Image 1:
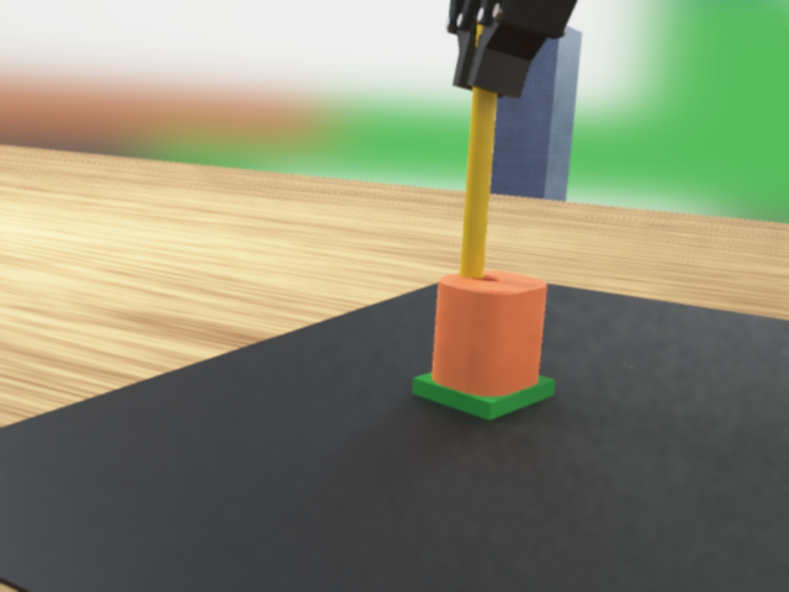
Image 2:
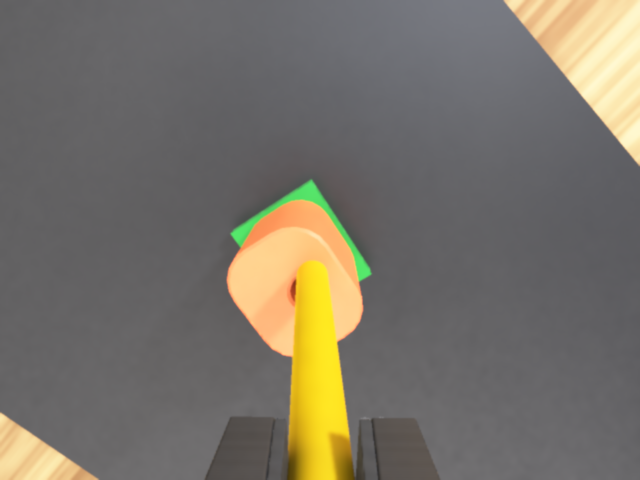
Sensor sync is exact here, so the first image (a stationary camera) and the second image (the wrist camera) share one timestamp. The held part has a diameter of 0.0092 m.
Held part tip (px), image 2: (312, 274)
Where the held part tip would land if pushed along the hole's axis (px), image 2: (312, 274)
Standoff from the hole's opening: 0.000 m
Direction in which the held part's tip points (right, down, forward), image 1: [-0.06, 0.99, 0.16]
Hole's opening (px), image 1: (486, 278)
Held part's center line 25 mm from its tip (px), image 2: (313, 314)
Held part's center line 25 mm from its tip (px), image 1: (476, 211)
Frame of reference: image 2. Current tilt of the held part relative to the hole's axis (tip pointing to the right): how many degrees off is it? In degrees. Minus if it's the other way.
-2
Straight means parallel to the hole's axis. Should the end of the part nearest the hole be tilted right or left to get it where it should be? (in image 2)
right
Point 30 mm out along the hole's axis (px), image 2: (303, 344)
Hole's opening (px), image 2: (307, 292)
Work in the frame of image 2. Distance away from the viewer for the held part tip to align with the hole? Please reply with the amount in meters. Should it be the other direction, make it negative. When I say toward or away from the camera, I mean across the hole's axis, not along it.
0.006
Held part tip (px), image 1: (471, 276)
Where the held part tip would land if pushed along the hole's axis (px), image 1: (471, 277)
